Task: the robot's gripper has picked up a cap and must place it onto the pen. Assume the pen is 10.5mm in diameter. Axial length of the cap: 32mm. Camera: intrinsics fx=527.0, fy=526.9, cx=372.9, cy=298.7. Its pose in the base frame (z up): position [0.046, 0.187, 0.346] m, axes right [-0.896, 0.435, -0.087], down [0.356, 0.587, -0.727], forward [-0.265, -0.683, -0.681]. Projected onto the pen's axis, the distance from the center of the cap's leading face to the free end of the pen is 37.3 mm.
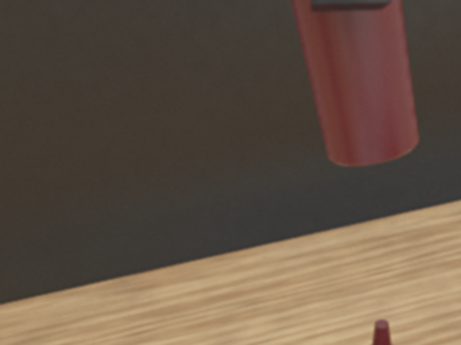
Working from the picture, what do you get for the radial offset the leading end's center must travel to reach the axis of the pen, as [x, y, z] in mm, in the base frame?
[-0.8, 1.5, 0.0]
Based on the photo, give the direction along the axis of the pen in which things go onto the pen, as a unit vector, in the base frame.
[0.13, 0.10, -0.99]
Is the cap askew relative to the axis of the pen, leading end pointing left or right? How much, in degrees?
right, 9°
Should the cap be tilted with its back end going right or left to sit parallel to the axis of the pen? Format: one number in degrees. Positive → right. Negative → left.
9
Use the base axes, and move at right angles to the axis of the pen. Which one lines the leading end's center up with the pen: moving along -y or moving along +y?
+y
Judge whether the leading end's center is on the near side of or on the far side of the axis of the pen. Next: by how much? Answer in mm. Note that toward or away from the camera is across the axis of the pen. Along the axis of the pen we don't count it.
far side, 1.0 mm
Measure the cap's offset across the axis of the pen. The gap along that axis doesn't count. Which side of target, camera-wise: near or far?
Far.
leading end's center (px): (372, 147)
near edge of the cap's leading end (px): (372, 164)
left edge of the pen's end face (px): (374, 323)
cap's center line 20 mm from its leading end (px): (349, 19)
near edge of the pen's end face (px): (381, 328)
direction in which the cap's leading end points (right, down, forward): [0.17, 0.80, 0.57]
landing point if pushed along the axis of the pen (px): (375, 320)
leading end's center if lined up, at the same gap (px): (381, 149)
